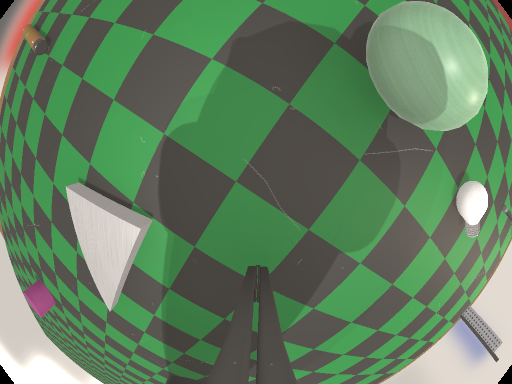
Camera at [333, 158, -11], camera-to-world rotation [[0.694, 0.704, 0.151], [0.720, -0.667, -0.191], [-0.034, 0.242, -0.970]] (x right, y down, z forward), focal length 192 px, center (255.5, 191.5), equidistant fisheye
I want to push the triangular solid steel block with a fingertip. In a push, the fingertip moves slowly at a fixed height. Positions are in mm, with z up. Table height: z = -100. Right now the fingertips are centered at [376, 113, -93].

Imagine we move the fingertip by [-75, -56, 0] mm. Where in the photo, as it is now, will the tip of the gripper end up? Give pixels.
[109, 233]

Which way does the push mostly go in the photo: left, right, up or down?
left

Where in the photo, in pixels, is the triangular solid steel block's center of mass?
[104, 247]

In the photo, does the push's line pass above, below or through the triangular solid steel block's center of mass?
Above it

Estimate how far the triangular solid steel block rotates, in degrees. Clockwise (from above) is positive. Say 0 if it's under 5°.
-25
